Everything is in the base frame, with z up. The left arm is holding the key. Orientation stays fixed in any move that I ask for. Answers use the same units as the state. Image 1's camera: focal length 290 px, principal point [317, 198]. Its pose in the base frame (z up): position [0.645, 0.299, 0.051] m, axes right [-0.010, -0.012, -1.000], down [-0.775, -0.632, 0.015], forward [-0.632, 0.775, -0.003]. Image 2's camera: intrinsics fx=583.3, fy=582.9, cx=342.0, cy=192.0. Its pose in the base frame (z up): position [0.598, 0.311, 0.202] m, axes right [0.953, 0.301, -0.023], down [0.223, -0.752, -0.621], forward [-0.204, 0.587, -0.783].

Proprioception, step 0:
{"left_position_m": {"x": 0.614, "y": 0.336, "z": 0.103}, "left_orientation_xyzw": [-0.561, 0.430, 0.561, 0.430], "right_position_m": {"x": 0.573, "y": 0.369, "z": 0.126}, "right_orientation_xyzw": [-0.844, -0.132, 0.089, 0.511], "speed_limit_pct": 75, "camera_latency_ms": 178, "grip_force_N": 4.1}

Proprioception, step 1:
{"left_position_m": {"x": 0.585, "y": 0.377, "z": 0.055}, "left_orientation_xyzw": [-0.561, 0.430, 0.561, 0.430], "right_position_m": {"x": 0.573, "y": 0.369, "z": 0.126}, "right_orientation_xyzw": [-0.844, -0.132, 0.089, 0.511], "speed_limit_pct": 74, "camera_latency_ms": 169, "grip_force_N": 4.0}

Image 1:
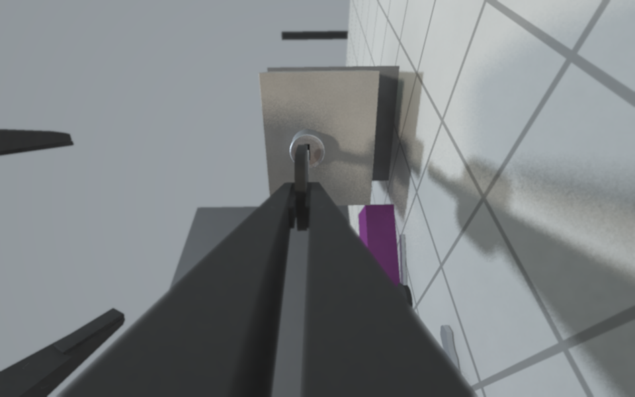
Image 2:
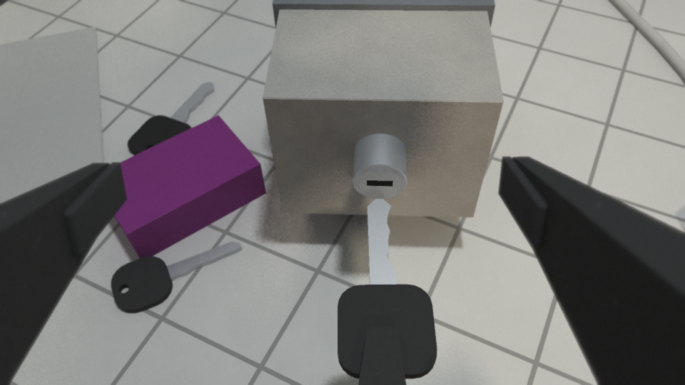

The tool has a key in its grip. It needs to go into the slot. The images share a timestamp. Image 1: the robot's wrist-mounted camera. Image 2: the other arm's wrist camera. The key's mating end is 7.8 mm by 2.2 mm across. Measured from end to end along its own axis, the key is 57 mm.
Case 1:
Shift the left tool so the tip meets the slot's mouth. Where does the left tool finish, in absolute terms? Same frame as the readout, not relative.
{"x": 0.583, "y": 0.384, "z": 0.055}
